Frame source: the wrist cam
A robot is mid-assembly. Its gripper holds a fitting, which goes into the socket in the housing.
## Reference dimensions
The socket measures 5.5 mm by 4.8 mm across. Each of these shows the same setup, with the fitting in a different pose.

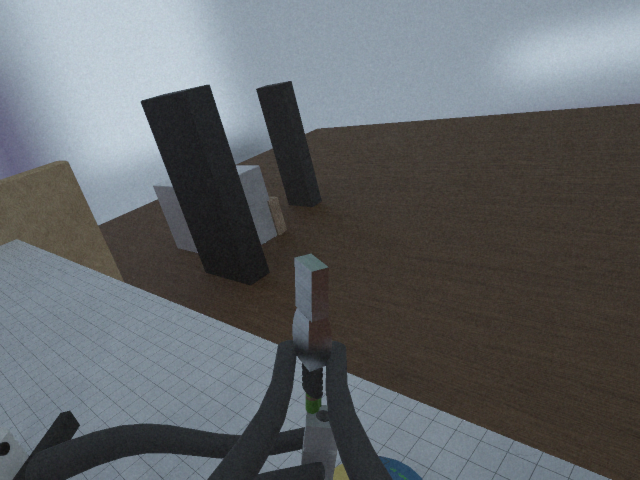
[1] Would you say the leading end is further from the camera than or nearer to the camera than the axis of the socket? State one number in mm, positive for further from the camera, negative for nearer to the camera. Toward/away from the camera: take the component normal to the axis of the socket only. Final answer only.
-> 1.8
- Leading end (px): [312, 408]
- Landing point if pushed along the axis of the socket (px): [312, 409]

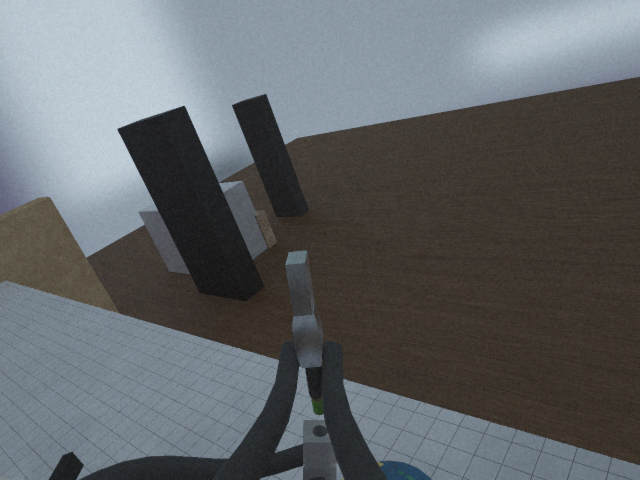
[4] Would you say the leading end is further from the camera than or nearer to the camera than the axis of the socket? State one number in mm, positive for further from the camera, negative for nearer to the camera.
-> 0.0
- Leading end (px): [320, 410]
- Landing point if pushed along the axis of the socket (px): [319, 430]
